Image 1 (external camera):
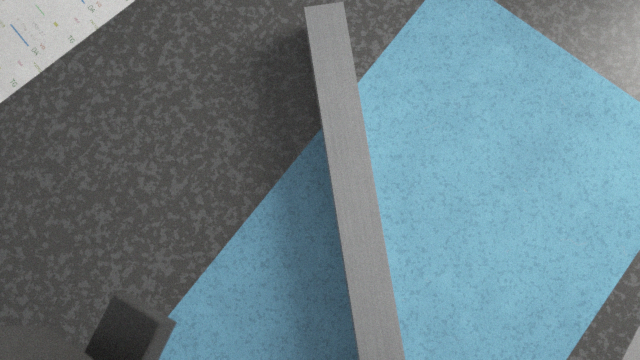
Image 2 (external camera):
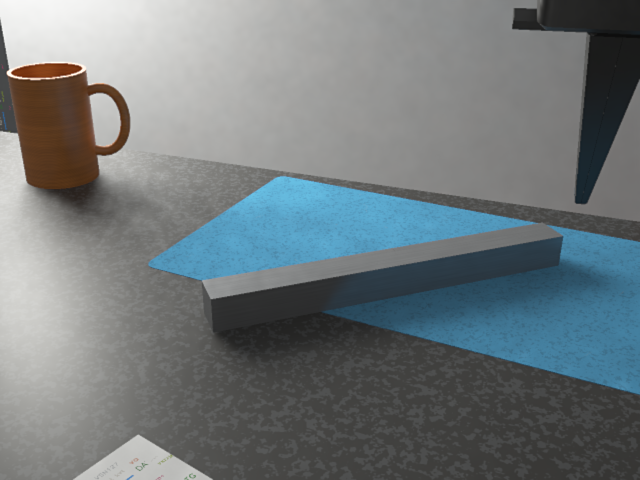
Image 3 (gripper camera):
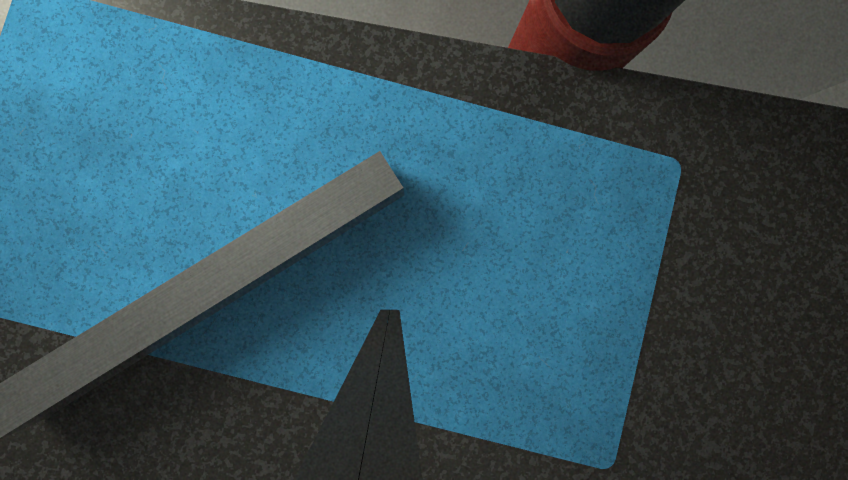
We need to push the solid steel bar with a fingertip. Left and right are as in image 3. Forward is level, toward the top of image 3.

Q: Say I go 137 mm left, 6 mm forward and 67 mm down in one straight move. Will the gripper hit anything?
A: Yes.
